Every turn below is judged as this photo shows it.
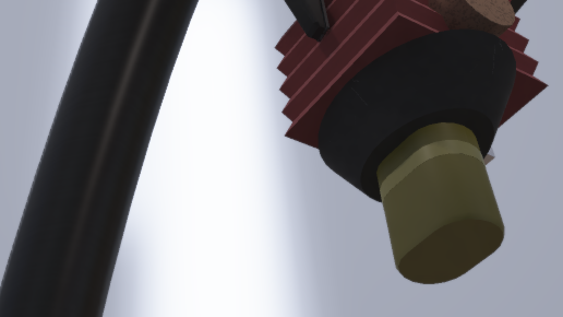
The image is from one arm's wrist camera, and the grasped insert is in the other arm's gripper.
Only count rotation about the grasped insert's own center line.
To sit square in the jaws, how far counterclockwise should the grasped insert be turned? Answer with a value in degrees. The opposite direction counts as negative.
6
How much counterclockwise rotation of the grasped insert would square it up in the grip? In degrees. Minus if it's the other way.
6
